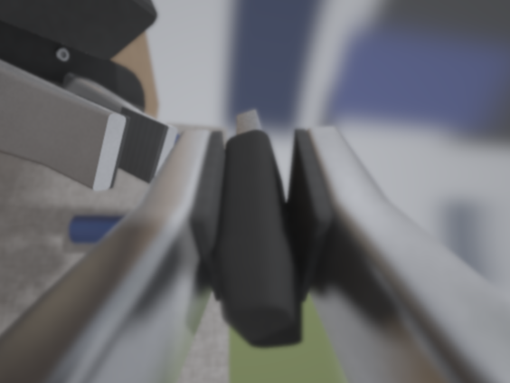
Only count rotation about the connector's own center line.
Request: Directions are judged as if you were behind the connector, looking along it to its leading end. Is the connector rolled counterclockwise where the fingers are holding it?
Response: Yes

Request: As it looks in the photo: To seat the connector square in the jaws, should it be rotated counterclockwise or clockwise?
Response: Clockwise

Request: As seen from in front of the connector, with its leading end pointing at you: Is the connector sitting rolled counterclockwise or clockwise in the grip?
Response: Clockwise
